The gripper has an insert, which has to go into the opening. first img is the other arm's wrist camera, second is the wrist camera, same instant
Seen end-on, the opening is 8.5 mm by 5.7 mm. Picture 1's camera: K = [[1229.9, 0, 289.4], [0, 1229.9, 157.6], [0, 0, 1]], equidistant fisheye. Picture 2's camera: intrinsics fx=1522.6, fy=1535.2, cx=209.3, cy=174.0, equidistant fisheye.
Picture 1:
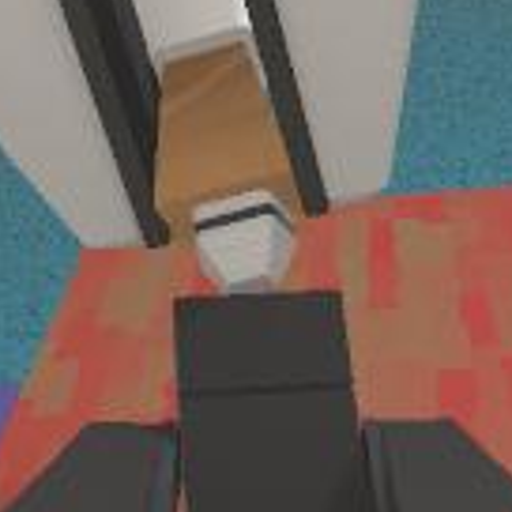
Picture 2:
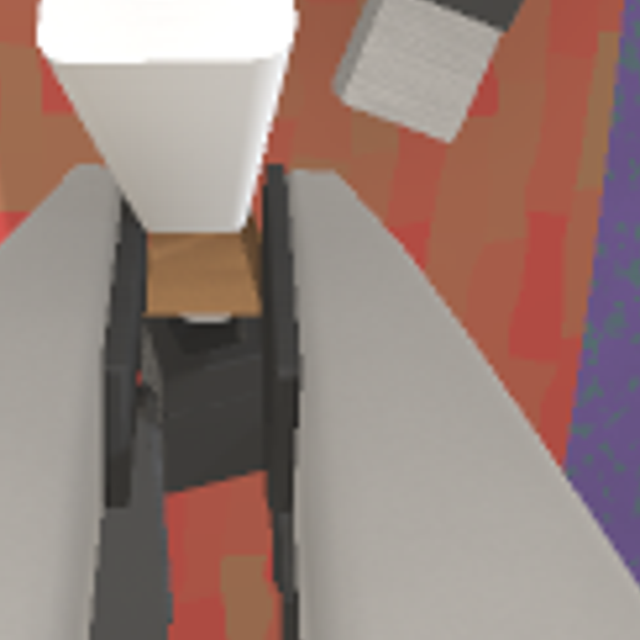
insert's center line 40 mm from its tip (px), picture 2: (180, 65)
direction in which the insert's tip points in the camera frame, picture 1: [0.18, 0.82, -0.55]
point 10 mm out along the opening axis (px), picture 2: (209, 275)
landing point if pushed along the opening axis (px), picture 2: (208, 326)
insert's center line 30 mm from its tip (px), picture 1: (200, 6)
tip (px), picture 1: (250, 286)
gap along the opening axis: 3 mm

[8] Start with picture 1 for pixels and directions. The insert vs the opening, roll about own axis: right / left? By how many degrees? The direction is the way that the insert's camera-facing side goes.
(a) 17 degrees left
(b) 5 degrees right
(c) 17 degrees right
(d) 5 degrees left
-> a

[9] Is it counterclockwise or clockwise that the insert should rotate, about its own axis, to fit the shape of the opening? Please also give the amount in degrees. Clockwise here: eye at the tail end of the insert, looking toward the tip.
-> counterclockwise, 17 degrees

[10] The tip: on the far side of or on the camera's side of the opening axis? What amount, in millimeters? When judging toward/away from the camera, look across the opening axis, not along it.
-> 0 mm
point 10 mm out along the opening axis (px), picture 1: (243, 212)
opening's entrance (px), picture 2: (208, 326)
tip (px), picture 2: (208, 311)
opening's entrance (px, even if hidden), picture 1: (253, 320)
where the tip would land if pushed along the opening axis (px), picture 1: (253, 320)
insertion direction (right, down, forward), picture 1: [0.10, 0.83, -0.56]
